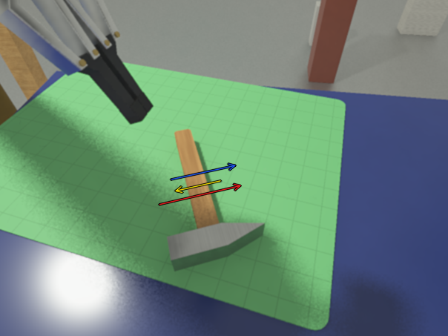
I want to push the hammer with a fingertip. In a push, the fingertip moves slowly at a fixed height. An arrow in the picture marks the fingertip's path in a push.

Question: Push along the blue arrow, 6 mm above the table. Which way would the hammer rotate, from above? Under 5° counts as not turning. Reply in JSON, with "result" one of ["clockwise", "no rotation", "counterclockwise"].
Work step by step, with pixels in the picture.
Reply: The push goes from (171, 179) to (234, 165).
In the picture, it goes mostly right.
The center of mass is at (207, 236).
The push's line passes above the center of mass.
Pushing right, above the center of mass, turns it clockwise.
Answer: {"result": "clockwise"}
